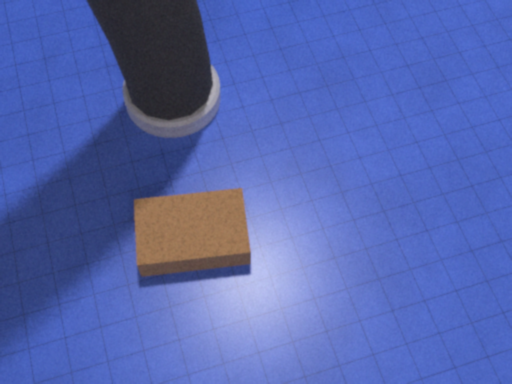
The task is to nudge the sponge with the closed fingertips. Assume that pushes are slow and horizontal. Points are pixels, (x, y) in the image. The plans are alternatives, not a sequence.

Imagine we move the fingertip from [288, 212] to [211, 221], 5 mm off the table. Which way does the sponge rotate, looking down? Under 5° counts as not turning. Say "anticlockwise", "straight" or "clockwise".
anticlockwise

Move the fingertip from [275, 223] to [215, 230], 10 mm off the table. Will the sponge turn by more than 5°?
No

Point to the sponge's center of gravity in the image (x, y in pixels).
[192, 231]

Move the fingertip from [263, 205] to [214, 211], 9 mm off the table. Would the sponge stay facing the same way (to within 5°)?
No

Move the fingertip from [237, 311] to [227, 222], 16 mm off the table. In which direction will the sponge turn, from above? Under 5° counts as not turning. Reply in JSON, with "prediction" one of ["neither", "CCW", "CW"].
{"prediction": "CCW"}

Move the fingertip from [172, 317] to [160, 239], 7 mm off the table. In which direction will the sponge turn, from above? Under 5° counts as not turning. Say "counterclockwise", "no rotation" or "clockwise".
clockwise

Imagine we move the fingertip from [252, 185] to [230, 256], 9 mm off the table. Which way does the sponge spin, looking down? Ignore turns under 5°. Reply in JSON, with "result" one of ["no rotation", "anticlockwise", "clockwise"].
{"result": "clockwise"}

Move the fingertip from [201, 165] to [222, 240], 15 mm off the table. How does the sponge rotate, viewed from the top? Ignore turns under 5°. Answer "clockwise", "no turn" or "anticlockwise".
clockwise

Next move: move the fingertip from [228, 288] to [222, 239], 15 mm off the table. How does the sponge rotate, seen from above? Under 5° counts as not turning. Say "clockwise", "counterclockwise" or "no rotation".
counterclockwise

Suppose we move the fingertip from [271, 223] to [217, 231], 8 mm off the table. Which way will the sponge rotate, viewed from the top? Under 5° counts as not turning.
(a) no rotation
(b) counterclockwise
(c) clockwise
a
